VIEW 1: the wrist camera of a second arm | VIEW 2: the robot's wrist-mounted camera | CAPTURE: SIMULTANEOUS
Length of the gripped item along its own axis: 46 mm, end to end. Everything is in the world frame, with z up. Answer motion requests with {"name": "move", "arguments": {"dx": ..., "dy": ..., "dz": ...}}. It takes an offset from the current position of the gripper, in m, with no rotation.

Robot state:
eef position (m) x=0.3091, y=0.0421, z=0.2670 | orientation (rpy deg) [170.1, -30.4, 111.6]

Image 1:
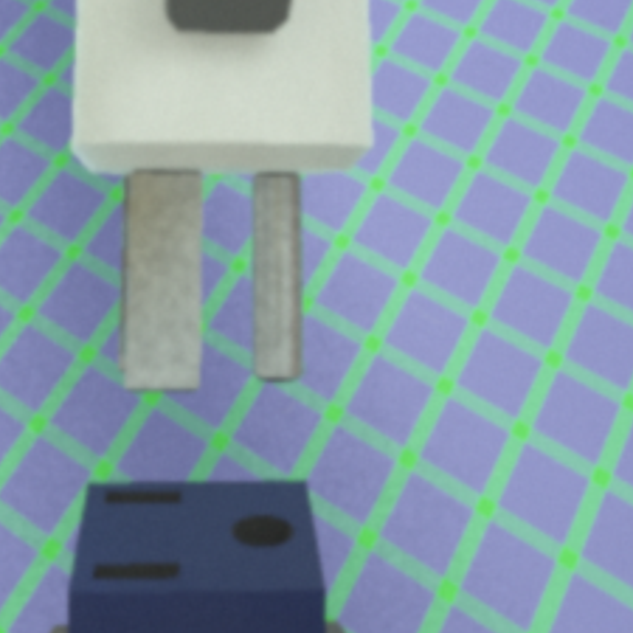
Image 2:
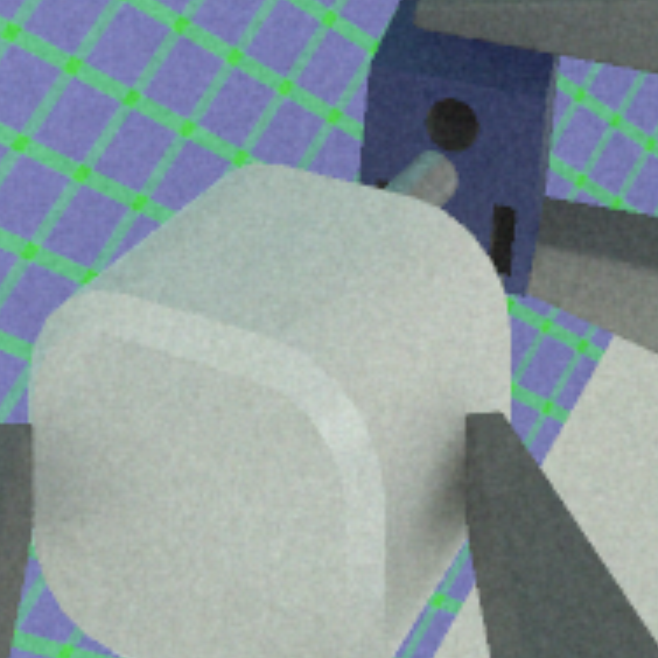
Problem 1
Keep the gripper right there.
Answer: {"name": "move", "arguments": {"dx": 0.0000, "dy": 0.0000, "dz": 0.0000}}
